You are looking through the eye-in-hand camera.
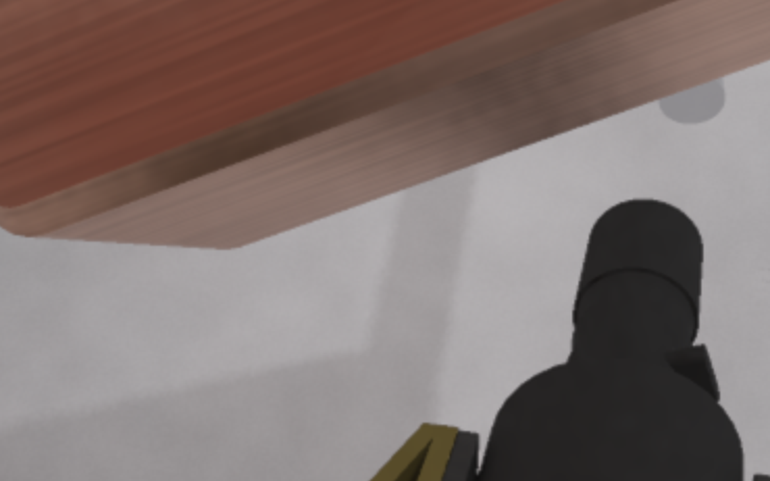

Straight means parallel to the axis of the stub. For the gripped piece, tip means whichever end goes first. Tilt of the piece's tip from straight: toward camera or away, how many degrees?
Away, 19°
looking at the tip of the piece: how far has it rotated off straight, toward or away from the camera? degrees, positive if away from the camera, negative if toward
+19°
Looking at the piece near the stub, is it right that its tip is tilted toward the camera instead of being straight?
No
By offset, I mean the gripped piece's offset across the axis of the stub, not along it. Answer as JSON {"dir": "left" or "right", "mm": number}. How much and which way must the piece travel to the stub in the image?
{"dir": "right", "mm": 8.3}
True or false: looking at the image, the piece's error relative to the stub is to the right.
False
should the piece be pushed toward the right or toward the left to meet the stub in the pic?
toward the right
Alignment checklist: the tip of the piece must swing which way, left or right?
left
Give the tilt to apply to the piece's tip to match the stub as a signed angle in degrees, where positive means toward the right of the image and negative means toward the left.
-5°
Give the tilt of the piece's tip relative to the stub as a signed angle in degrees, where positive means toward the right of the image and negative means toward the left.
+5°
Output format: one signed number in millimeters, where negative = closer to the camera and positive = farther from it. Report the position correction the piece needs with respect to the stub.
4.9
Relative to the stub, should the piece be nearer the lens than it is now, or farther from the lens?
Farther
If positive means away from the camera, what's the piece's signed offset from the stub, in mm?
-4.9 mm
